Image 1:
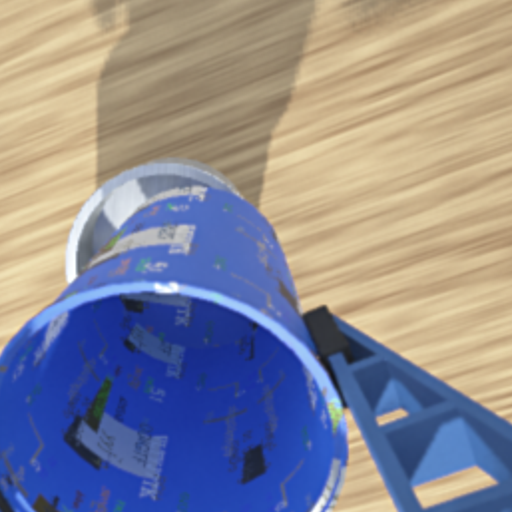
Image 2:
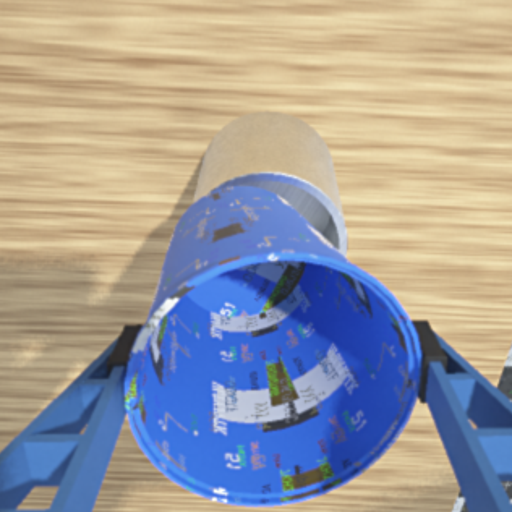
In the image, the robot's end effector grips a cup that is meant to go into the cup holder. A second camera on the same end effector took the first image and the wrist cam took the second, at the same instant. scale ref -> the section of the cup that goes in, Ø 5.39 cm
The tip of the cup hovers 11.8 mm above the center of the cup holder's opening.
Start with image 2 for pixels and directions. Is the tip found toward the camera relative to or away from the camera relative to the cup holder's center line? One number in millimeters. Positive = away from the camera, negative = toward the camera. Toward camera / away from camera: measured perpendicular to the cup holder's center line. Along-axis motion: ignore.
-3.3
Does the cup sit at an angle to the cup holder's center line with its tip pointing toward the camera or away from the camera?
Away
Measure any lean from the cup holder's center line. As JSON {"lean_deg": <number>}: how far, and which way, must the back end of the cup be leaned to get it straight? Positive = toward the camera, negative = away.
{"lean_deg": -10.6}
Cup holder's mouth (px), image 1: (164, 266)
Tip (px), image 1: (196, 272)
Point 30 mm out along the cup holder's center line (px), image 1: (159, 283)
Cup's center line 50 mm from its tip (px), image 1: (180, 349)
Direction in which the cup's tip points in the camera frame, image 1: [0.14, -0.46, 0.88]
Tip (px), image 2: (240, 255)
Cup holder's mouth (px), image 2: (266, 248)
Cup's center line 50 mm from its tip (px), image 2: (256, 313)
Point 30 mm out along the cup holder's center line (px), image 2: (265, 290)
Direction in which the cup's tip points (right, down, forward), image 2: [-0.13, -0.42, 0.90]
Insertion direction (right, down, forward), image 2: [0.01, -0.58, 0.82]
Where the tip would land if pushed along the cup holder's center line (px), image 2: (241, 239)
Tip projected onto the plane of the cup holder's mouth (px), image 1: (197, 266)
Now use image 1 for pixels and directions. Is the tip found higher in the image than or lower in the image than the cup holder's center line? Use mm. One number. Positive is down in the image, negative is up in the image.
-0.3
